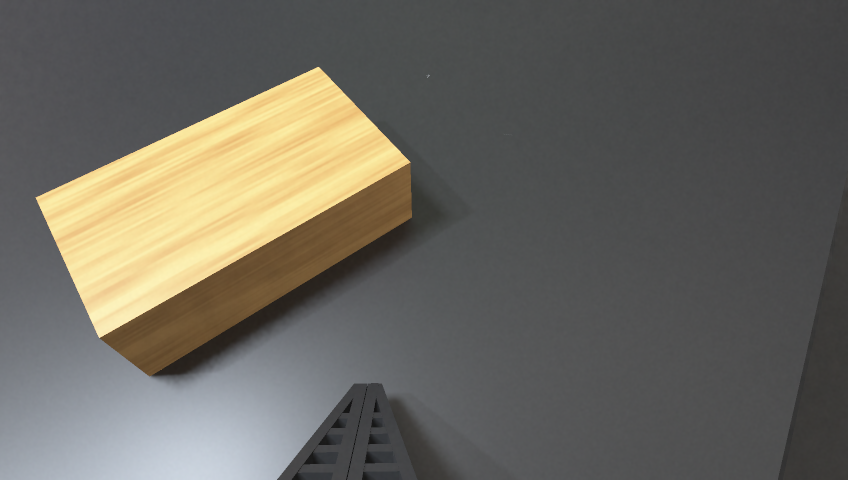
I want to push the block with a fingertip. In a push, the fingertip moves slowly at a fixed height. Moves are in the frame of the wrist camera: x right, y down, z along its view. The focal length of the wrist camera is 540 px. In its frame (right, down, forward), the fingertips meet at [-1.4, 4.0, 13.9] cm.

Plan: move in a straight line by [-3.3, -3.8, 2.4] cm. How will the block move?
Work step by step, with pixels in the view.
The push goes from [368, 395] to [265, 248].
In the view, it goes mostly up.
The center of mass is at [241, 208]. Projected to the push's height, it's at [247, 220].
The push's line passes through the center of mass.
Pushing up, through the center of mass, slides it with almost no turn.
Answer: It slides along with almost no turn.

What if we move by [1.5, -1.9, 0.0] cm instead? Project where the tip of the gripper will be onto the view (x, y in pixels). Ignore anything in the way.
[426, 321]
